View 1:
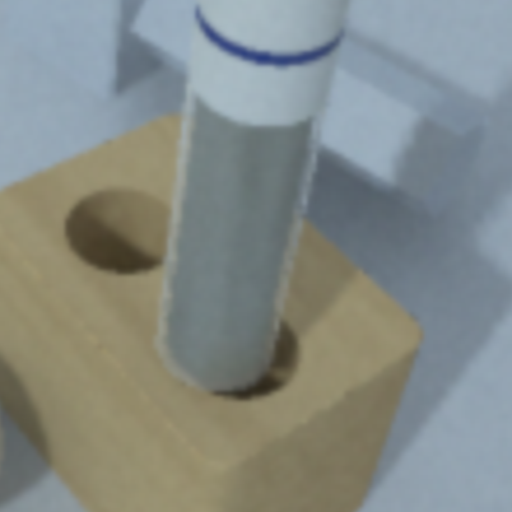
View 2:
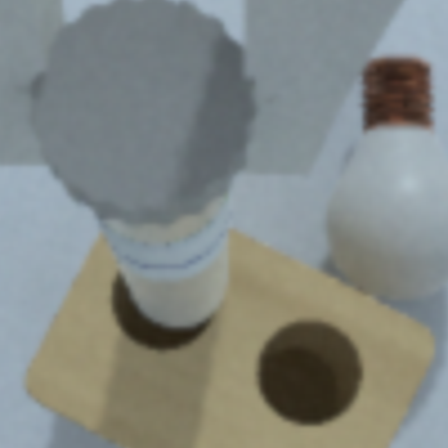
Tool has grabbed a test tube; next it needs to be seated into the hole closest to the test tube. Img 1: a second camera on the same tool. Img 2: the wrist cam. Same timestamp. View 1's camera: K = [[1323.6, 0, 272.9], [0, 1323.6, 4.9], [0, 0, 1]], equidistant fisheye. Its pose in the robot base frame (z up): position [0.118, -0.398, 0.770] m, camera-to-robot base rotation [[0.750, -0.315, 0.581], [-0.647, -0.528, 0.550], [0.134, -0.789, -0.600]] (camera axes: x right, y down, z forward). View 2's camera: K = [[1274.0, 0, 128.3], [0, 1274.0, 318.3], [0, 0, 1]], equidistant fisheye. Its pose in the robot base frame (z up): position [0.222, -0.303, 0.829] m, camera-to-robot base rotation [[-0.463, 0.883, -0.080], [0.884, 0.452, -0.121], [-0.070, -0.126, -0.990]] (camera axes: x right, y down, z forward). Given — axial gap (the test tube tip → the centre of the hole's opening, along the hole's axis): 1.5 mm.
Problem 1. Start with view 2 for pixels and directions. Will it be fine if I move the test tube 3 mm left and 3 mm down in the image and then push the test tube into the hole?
Yes. It's already straight, so go ahead.
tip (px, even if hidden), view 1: (214, 349)
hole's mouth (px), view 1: (238, 348)
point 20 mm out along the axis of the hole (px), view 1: (257, 249)
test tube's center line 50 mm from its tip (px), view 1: (263, 59)
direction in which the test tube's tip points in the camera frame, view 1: [-0.13, 0.79, 0.60]
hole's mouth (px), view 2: (163, 298)
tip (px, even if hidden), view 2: (178, 279)
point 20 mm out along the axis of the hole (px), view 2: (157, 278)
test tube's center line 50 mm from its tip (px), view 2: (165, 213)
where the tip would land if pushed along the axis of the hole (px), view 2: (179, 281)
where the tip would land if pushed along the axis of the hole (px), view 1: (212, 356)
